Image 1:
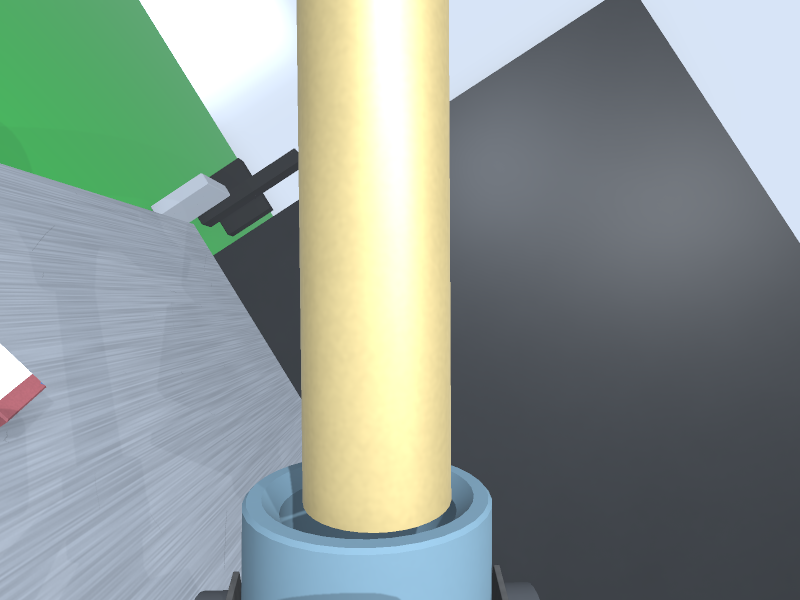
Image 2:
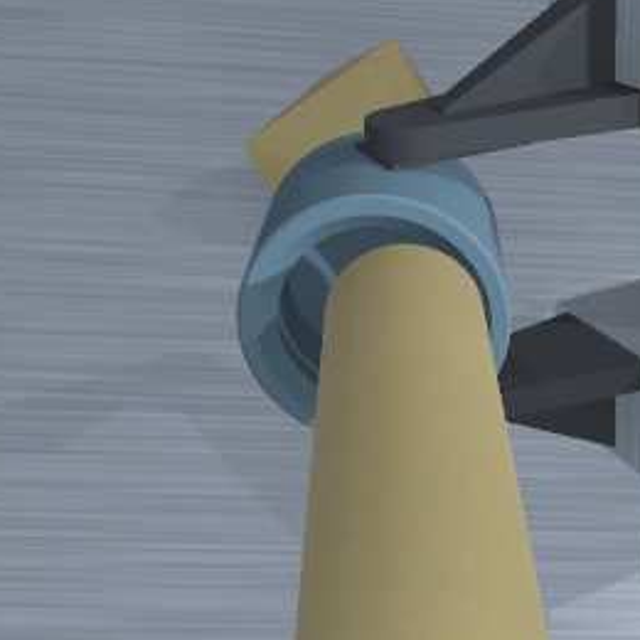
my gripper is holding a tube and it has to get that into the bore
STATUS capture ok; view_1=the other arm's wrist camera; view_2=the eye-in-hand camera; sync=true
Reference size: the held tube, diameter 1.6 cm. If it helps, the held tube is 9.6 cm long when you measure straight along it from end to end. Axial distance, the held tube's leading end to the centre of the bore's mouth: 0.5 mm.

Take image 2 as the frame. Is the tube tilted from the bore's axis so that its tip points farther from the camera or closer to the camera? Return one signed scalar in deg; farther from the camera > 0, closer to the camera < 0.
-1
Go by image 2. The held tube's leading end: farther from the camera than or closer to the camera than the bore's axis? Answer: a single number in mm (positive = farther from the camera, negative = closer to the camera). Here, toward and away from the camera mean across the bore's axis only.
-1.4
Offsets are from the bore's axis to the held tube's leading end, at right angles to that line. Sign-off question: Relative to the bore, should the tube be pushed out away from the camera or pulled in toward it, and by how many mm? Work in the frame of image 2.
Out away from the camera, 1.4 mm
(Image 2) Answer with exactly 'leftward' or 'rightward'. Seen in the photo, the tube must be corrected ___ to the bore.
leftward
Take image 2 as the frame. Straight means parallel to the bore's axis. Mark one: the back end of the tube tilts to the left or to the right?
right
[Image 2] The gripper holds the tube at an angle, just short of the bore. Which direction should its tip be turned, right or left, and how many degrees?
Right, 2 degrees
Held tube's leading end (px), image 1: [377, 495]
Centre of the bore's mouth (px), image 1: [368, 489]
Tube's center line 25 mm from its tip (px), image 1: [375, 265]
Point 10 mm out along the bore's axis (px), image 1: [369, 402]
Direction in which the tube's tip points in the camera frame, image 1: [0.01, 1.00, 0.02]
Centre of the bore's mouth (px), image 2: [374, 326]
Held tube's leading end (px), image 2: [404, 317]
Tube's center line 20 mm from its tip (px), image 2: [409, 414]
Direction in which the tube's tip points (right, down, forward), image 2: [-0.10, -0.44, 0.89]
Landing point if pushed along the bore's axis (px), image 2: [404, 315]
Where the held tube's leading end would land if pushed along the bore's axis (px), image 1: [377, 499]
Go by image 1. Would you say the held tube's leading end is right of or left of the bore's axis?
Right
